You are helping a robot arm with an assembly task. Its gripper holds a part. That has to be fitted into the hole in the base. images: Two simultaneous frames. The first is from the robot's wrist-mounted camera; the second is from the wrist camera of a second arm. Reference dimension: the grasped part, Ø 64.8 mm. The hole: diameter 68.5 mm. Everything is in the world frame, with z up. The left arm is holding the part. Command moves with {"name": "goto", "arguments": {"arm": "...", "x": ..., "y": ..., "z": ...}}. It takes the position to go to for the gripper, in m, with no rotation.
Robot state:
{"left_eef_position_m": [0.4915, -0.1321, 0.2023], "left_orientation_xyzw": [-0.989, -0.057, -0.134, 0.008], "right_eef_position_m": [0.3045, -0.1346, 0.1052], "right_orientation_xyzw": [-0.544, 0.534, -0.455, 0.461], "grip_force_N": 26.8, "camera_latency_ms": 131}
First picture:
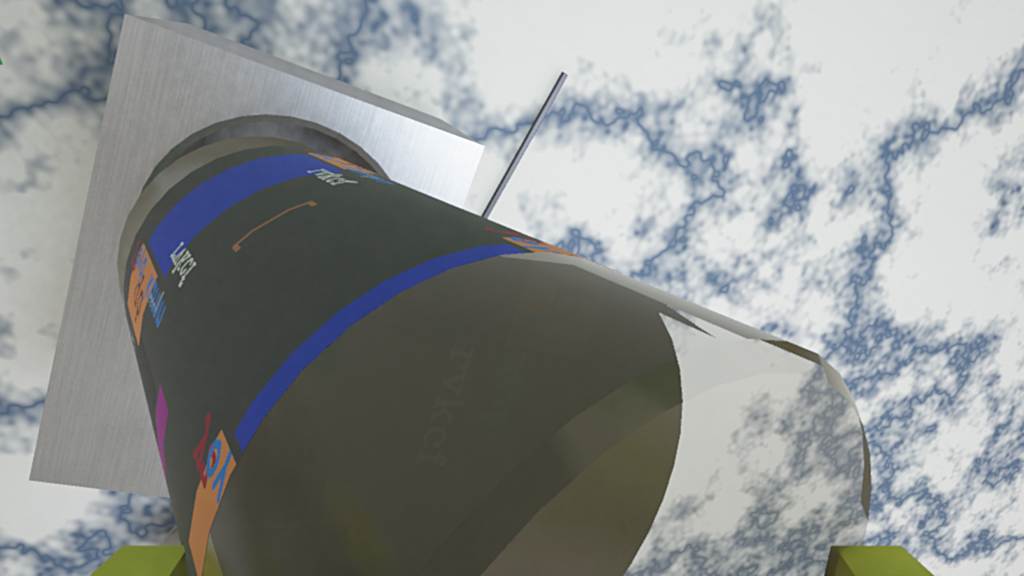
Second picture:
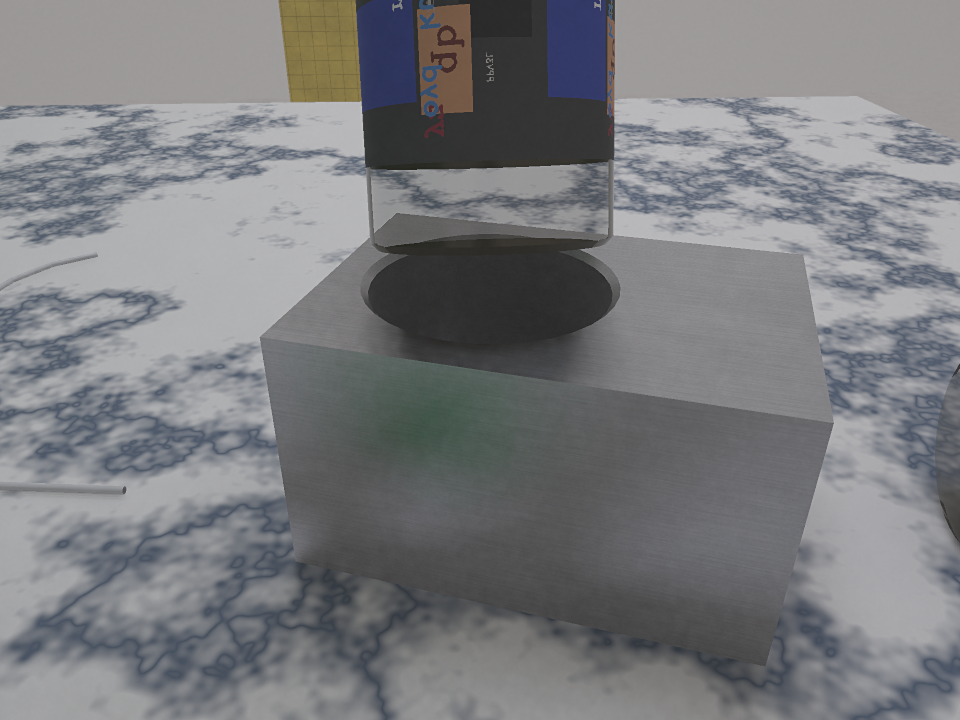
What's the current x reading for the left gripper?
0.4915 m

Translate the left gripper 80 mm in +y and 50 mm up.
{"name": "goto", "arguments": {"arm": "left", "x": 0.4915, "y": -0.0521, "z": 0.2523}}
